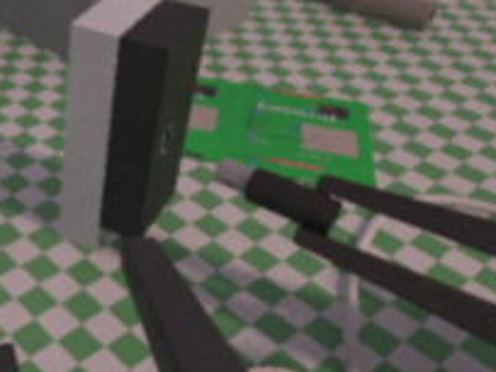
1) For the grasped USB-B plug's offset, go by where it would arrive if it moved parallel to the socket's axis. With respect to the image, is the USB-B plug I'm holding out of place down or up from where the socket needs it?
down

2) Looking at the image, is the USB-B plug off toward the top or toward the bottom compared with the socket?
It's off toward the bottom of the image.

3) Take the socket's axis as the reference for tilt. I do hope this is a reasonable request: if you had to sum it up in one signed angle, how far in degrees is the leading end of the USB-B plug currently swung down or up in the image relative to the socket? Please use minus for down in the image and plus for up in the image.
+4.0°
